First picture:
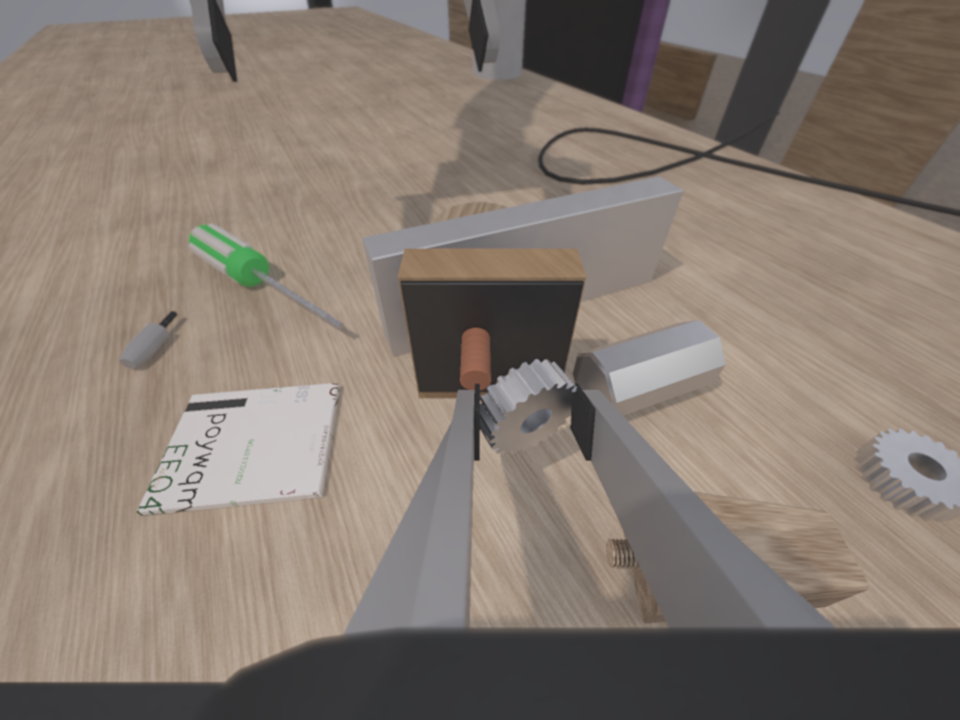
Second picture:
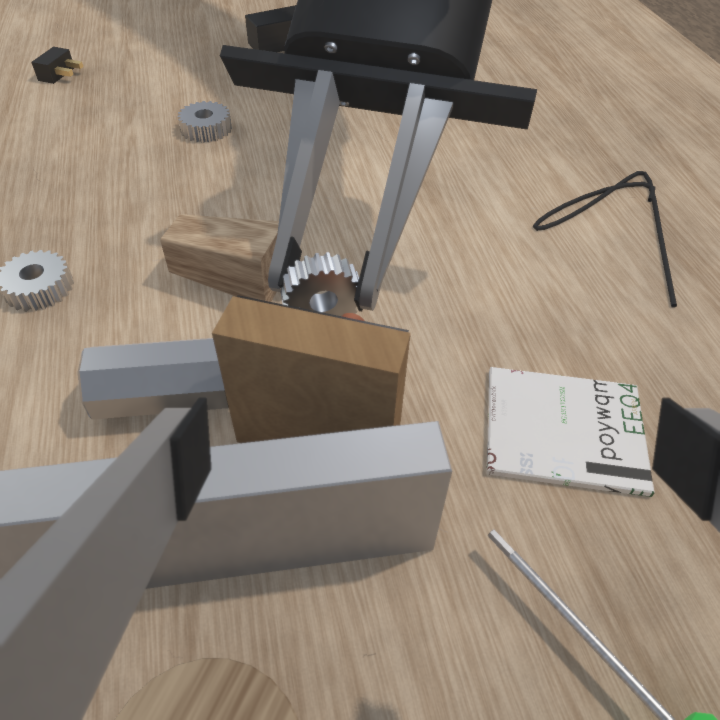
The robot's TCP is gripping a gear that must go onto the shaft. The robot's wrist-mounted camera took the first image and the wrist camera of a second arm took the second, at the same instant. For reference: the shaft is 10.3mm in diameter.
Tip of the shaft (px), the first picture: x=475, y=380
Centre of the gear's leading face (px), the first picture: x=518, y=396
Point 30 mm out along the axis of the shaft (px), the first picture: x=474, y=460
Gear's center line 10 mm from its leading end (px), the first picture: x=535, y=420
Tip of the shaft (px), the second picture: x=352, y=322
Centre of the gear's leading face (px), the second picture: x=323, y=301
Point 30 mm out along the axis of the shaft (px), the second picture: x=372, y=272
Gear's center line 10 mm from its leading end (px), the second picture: x=319, y=284
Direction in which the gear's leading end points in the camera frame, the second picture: [0.21, 0.74, -0.64]
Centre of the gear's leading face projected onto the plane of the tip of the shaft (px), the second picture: x=318, y=314
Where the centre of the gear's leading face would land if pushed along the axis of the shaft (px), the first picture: x=517, y=379
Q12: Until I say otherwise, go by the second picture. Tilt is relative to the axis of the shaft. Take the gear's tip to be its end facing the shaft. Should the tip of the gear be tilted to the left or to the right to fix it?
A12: The tip should be tilted to the left.
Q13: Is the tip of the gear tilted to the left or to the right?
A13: The tip is tilted to the right.
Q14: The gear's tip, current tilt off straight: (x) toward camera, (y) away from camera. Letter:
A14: x
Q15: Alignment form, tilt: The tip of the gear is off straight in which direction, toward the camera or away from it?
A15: The tip is off straight by 8.7° toward the camera.
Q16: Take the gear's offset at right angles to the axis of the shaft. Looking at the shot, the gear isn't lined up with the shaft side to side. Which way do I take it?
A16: Right
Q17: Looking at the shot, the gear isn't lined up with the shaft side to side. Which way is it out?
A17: Left
